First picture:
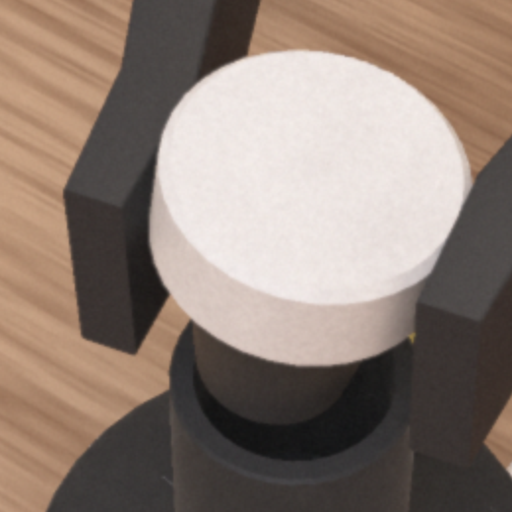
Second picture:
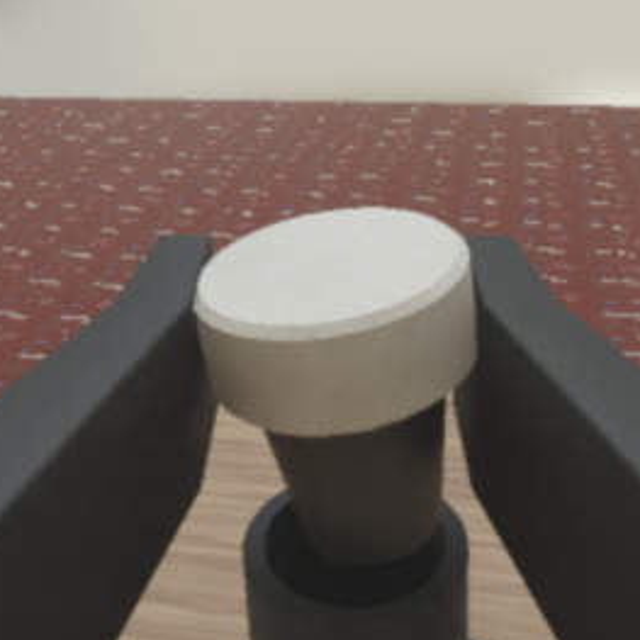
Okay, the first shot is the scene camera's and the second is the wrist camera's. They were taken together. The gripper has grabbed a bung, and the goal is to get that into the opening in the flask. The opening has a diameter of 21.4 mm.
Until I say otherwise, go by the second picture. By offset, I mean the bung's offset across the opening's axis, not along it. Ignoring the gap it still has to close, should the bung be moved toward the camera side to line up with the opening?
Yes
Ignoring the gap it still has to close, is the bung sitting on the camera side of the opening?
No
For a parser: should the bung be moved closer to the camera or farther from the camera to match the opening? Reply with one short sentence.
It should be moved closer to the camera.
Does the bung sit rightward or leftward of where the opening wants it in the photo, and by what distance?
Rightward, 2.2 mm
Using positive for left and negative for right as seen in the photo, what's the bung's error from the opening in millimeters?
-2.2 mm
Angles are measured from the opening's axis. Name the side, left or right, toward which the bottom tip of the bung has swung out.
right
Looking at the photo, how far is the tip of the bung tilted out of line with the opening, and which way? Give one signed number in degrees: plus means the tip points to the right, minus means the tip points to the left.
7°
